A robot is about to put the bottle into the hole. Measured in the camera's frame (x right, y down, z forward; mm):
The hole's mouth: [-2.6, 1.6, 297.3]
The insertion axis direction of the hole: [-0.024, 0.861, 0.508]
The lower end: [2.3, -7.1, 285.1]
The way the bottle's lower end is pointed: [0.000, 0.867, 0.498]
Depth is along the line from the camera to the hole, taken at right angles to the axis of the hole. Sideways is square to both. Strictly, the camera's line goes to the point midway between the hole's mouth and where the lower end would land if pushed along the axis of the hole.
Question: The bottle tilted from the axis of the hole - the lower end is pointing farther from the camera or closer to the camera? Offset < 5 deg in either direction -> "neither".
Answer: neither
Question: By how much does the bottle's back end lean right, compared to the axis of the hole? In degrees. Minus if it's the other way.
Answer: -1
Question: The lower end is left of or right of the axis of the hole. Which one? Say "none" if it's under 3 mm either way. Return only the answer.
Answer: right
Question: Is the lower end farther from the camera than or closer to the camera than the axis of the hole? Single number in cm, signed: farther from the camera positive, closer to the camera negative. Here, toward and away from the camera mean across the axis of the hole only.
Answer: -0.60
